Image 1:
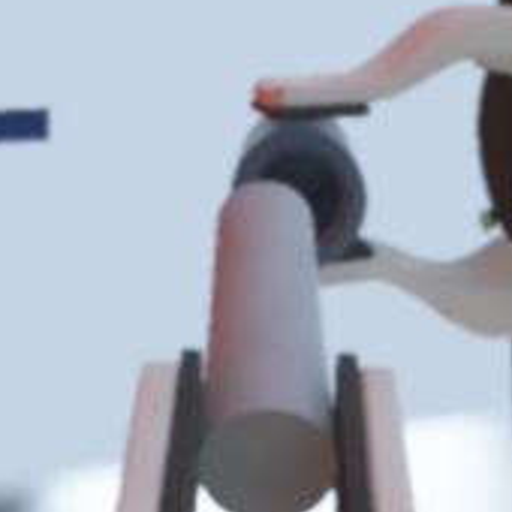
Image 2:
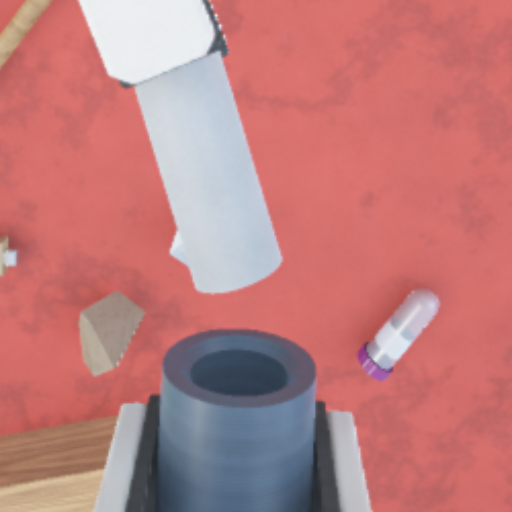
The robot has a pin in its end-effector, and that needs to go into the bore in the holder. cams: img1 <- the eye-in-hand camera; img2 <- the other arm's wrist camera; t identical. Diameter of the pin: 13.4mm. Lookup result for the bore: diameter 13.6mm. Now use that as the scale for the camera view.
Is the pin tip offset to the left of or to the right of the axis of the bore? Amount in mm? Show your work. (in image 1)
Tip at [263, 224], bore at [298, 198]
Gap along the axis ≈ 11.0 mm
Pushed straight in, it lands at [266, 204]
Its miss has a component of 32.0 px to the left
Scale that way ≈ 6.5 px/mm
Offset = 32.0 / 6.5 = 4.9 mm
Answer: 4.9 mm left
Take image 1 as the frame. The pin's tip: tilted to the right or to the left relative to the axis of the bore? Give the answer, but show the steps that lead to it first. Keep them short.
Tip at [263, 224]
30 mm back along its center line: [266, 399]
If it were straight, that would be at [255, 306]
The difference has a component of 11.1 px to the right
At about 9.64 px/mm, that's 11.1 / 9.64 = 1.2 mm
Its rear end leans asin(1.2 / 30) = 2° that way, so its tip points to the left
Answer: Left
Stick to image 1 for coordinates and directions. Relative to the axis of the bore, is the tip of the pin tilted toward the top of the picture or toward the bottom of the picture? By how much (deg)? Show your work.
Tip at [263, 224]
30 mm back along its center line: [266, 399]
If it were straight, that would be at [255, 306]
The difference has a component of 100.7 px toward the bottom of the picture
At about 10.19 px/mm, that's 100.7 / 10.19 = 9.9 mm
Its rear end leans asin(9.9 / 30) = 19° that way, so its tip points toward the top of the picture
Answer: 19° up
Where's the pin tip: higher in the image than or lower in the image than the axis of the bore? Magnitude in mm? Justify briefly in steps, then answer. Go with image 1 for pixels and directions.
Tip at [263, 224], bore at [298, 198]
Gap along the axis ≈ 11.0 mm
Pushed straight in, it lands at [266, 204]
Its miss has a component of 5.4 px toward the bottom of the picture
Scale that way ≈ 6.73 px/mm
Offset = 5.4 / 6.73 = 0.8 mm
Answer: 0.8 mm lower
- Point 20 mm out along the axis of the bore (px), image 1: [300, 237]
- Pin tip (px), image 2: [238, 270]
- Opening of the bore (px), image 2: [239, 362]
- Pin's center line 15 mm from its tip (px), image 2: [209, 173]
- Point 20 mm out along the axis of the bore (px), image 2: [246, 217]
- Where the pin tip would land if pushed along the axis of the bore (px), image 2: [235, 345]
